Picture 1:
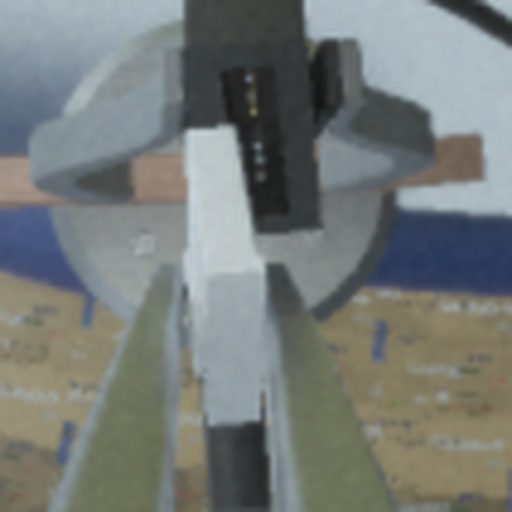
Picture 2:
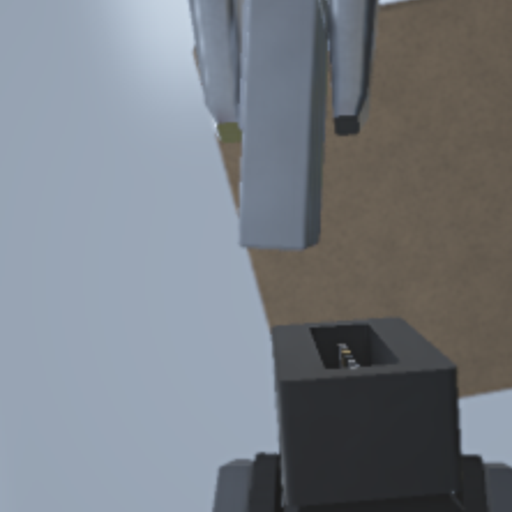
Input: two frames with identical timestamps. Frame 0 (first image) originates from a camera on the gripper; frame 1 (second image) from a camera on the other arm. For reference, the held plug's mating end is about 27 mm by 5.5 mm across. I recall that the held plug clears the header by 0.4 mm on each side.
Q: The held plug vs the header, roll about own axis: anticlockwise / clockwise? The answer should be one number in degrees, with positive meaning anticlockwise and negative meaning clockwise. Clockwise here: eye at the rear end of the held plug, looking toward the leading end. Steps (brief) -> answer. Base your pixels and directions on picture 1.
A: Across its leading end, its midline runs from (187, 207) to (234, 204)
Matched to the header, that would run from (188, 209) to (234, 202)
So it's rolled about 6° clockwise
Answer: -6
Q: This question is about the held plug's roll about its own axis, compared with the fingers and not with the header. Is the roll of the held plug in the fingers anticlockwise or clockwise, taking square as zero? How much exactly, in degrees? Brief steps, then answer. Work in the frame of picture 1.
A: Across its leading end, its midline runs from (187, 207) to (234, 204)
Square in the fingers, that would run from (187, 207) to (234, 204)
So it's rolled about 0°
Answer: 0°
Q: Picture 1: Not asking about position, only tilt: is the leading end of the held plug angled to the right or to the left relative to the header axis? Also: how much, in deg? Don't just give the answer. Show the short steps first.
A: Leading end at (211, 206)
20 mm back along its center line: (232, 338)
If it were straight, that would be at (211, 342)
The difference has a component of 21.3 px to the right
At about 9.45 px/mm, that's 21.3 / 9.45 = 2.3 mm
Its rear end leans asin(2.3 / 20) = 7° that way, so its leading end points to the left
Answer: 7° left
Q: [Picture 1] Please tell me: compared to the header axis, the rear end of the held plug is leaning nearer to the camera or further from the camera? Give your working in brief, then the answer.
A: Leading end at (211, 206)
20 mm back along its center line: (232, 338)
If it were straight, that would be at (211, 342)
The difference has a component of 3.4 px nearer to the camera
At about 5.03 px/mm, that's 3.4 / 5.03 = 0.7 mm
Its rear end leans asin(0.7 / 20) = 2° that way, so its leading end points further from the camera
Answer: nearer
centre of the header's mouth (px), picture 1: (256, 146)
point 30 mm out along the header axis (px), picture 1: (263, 344)
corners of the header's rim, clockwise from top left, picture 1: (219, 69), (273, 65), (290, 214), (241, 217)
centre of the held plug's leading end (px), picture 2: (283, 245)
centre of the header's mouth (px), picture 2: (349, 343)
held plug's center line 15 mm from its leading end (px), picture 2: (291, 82)
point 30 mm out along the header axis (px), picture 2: (329, 17)
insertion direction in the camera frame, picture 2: [0.06, 0.99, 0.08]
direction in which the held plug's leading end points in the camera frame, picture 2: [-0.05, 1.00, 0.05]
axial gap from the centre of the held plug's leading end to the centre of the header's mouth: 9.5 mm
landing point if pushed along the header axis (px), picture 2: (290, 347)
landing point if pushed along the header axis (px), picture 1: (211, 148)
